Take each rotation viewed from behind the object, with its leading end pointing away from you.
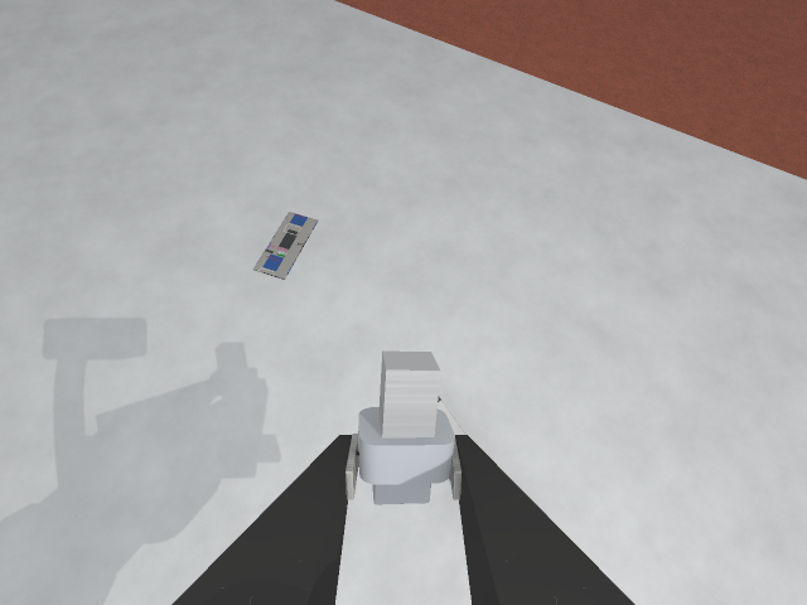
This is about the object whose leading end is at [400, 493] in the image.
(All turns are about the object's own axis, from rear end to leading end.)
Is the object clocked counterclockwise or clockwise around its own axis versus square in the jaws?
Counterclockwise
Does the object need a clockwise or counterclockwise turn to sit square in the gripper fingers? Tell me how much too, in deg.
Clockwise, 7°
